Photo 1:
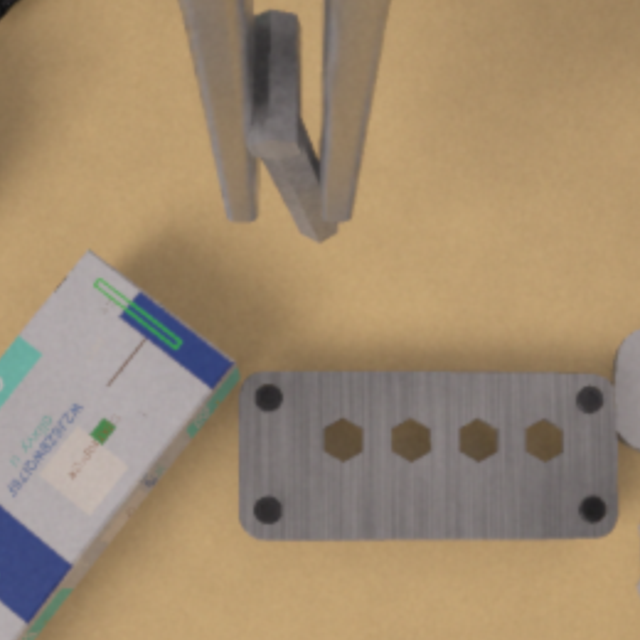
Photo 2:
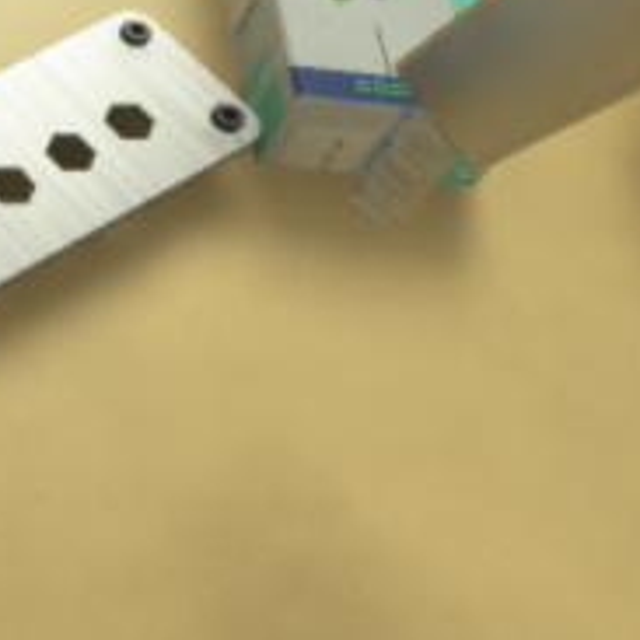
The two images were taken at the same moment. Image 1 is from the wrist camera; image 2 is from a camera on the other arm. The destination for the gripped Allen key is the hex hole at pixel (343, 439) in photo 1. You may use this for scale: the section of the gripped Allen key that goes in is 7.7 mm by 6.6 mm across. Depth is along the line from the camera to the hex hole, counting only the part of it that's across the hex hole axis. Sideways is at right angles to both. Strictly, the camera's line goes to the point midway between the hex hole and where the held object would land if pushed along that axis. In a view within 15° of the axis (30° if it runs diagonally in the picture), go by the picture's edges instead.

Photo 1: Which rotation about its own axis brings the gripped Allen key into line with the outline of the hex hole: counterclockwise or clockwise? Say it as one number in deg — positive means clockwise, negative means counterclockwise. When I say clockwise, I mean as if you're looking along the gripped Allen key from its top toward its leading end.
0
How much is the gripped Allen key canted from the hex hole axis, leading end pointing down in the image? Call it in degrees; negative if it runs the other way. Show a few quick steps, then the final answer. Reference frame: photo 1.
Leading end at (320, 223)
30 mm back along its center line: (292, 163)
If it were straight, that would be at (322, 160)
The difference has a component of 2.1 px down in the image
At about 6.19 px/mm, that's 2.1 / 6.19 = 0.3 mm
Its top leans asin(0.3 / 30) = 1° that way, so its leading end points up in the image
Answer: -1
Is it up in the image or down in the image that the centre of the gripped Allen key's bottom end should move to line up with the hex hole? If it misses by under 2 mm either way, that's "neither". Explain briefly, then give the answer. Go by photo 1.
Leading end at (320, 223), hex hole at (343, 439)
Gap along the axis ≈ 17.4 mm
Pushed straight in, it lands at (318, 252)
Its miss has a component of 187.8 px up in the image
Scale that way ≈ 5.23 px/mm
Offset = 187.8 / 5.23 = 35.9 mm
Answer: down
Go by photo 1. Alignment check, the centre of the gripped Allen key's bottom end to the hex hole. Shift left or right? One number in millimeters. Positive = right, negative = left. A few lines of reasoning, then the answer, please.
Leading end at (320, 223), hex hole at (343, 439)
Gap along the axis ≈ 17.4 mm
Pushed straight in, it lands at (318, 252)
Its miss has a component of 23.9 px left
Scale that way ≈ 5.36 px/mm
Offset = 23.9 / 5.36 = 4.5 mm
Answer: 4.5
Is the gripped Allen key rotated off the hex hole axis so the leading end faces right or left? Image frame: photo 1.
right
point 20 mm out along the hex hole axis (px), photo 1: (347, 425)
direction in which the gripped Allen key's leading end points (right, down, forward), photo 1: [0.15, 0.08, 0.99]
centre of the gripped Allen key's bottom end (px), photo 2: (374, 208)
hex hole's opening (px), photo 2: (129, 121)
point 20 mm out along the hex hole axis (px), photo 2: (172, 39)
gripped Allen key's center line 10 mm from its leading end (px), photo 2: (414, 161)
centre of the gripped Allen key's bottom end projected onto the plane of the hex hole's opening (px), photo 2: (321, 274)
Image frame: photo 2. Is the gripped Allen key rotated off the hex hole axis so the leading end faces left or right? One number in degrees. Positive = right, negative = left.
-2
